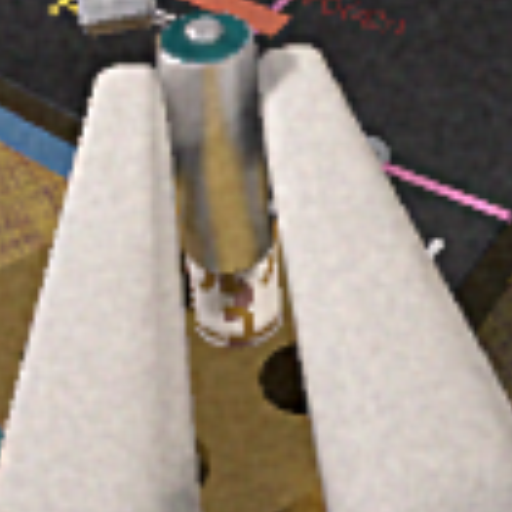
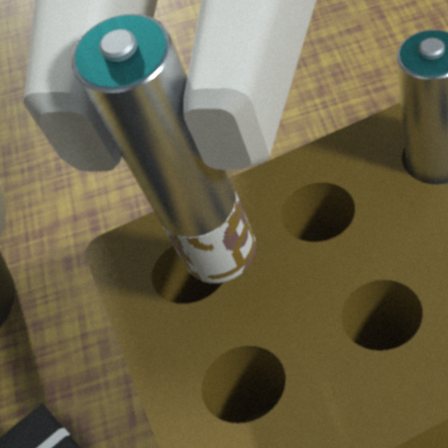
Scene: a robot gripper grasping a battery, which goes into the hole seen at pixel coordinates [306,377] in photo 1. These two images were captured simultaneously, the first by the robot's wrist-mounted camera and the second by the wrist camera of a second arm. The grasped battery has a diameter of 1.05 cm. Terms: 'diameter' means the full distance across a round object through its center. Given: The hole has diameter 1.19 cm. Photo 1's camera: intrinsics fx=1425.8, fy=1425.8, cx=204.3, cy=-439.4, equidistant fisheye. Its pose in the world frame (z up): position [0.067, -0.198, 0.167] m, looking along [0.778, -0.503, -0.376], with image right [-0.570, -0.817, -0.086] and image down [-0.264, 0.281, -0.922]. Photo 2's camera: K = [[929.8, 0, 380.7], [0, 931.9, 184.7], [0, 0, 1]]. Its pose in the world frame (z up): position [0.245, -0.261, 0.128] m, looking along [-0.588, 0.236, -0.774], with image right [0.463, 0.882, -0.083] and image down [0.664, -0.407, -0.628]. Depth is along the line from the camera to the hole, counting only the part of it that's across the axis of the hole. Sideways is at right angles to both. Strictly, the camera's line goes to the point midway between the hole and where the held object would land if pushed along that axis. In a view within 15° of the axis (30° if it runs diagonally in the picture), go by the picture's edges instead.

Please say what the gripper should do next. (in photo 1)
Swing the battery's top 7.1° towards the camera, pivoting on its tip. Shift the battery 0.0076 m right and 0.0030 m towards the camera. Then push it straight in.

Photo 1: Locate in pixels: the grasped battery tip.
(239, 320)

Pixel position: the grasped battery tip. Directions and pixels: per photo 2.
(220, 250)

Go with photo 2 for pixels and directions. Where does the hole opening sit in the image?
(190, 270)

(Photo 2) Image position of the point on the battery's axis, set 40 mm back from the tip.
(132, 74)

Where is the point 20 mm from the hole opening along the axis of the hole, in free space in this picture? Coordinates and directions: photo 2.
(154, 189)

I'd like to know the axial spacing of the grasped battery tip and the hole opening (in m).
0.0099 m

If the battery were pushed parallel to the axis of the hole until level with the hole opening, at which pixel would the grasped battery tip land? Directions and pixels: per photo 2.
(234, 288)

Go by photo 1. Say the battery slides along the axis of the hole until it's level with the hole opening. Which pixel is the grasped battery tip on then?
(244, 364)
